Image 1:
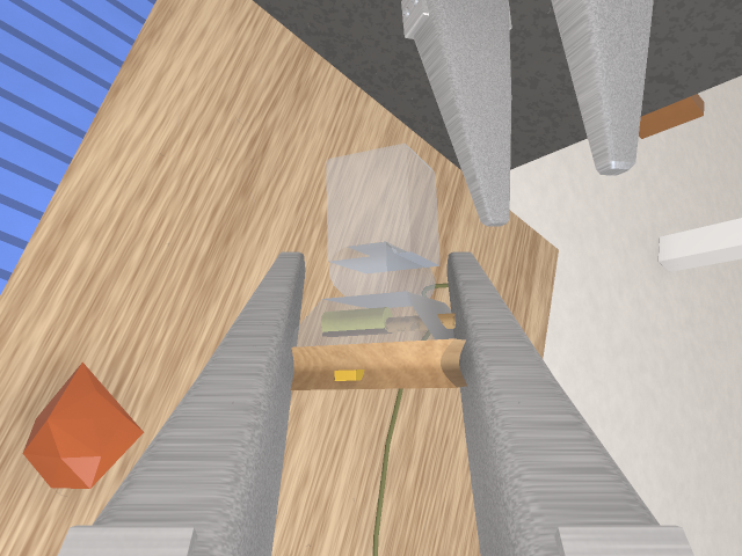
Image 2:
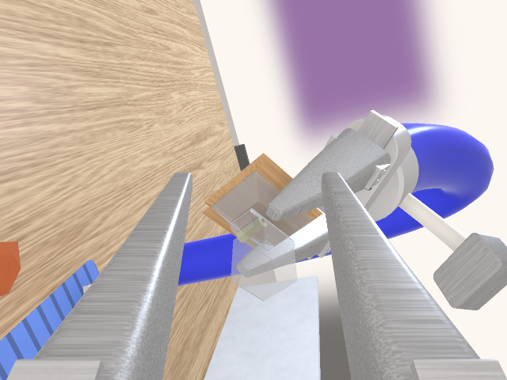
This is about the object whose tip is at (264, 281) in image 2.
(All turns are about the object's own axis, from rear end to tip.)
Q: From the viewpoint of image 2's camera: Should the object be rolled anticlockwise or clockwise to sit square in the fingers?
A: anticlockwise
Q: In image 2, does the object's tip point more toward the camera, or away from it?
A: toward
